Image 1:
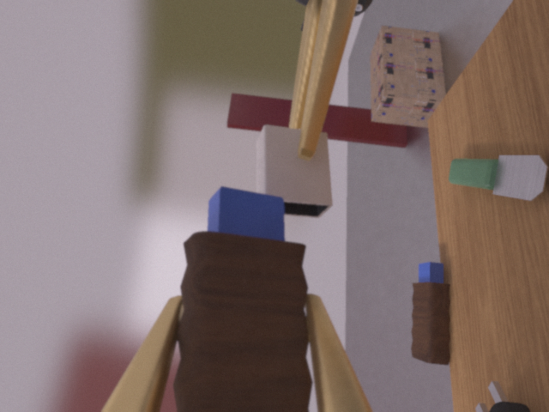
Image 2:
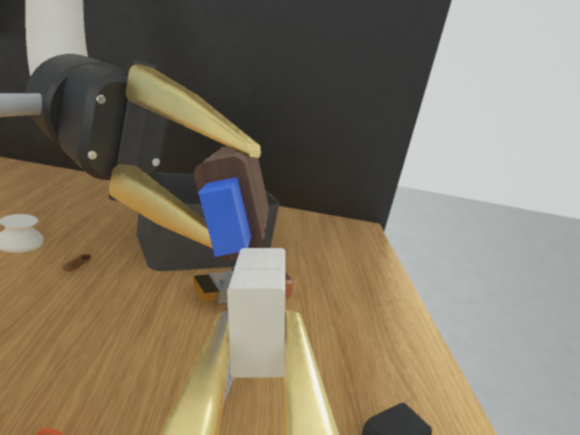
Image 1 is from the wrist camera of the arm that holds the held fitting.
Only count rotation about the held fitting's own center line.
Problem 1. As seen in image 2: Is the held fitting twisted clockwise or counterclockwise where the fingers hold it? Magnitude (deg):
26 deg counterclockwise

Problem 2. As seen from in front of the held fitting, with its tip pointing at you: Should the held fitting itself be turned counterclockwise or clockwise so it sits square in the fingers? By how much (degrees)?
26 deg clockwise

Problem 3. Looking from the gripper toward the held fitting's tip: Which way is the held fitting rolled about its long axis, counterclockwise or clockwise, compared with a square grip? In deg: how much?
26 deg clockwise

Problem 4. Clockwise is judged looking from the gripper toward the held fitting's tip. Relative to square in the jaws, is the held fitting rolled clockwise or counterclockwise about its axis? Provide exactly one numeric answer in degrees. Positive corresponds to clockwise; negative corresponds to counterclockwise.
26
